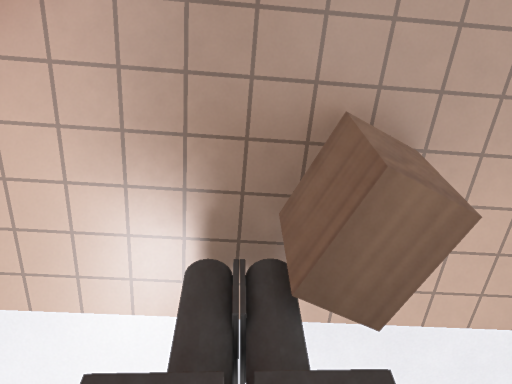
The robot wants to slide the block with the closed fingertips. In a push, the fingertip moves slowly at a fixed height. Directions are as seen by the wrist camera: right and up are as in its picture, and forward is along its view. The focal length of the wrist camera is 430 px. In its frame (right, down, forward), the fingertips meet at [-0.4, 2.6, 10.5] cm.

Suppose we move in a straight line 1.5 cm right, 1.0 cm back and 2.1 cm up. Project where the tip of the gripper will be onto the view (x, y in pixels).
[305, 214]

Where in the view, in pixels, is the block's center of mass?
[361, 215]

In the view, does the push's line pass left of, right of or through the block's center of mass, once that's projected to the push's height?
Left of it

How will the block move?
It slides, and turns clockwise by about 30° (seen from above).

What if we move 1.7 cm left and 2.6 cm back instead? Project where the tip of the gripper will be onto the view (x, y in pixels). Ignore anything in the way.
[139, 331]

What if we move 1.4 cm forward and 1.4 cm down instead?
[241, 336]

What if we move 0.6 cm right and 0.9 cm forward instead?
[261, 288]
